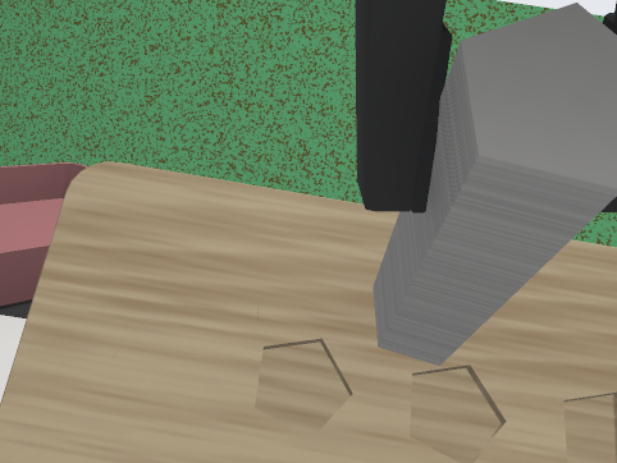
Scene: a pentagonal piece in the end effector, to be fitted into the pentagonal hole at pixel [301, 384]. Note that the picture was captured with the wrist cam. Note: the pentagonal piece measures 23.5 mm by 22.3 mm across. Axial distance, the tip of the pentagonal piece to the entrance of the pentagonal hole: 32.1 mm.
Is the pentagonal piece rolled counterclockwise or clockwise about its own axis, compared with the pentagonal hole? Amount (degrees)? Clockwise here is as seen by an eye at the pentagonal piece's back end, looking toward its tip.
Counterclockwise, 9°
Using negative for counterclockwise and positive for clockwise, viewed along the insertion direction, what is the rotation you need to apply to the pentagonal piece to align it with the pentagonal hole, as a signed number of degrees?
+9°
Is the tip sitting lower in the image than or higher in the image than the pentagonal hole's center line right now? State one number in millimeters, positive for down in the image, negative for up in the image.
-9.2
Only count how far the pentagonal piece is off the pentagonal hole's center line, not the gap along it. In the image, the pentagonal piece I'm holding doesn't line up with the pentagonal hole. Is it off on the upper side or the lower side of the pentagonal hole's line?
upper
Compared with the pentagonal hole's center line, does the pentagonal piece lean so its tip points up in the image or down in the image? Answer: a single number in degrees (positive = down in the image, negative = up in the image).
-4
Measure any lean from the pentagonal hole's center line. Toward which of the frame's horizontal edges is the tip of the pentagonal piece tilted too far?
Toward the top edge
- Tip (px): x=417, y=315
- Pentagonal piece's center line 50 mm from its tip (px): x=458, y=252
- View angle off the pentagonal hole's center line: 15°
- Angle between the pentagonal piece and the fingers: 36°
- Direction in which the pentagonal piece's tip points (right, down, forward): [0.08, 0.43, 0.90]
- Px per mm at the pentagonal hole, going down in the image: 3.8
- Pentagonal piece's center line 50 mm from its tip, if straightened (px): x=491, y=231
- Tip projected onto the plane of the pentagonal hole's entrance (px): x=386, y=351
